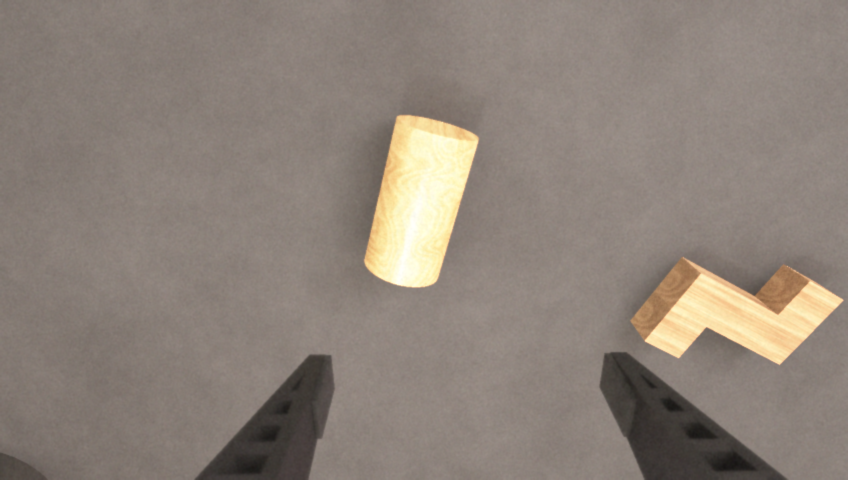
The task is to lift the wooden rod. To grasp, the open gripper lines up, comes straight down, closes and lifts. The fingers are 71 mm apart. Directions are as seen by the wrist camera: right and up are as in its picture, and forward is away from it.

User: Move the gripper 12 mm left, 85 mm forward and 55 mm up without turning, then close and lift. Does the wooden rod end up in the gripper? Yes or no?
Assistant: No

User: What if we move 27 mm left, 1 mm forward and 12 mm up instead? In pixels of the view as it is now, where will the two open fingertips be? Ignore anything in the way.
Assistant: (231, 325) and (497, 323)

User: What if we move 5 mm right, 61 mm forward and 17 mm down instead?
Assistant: (375, 372) and (557, 370)

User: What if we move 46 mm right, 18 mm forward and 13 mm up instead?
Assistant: (495, 314) and (731, 311)
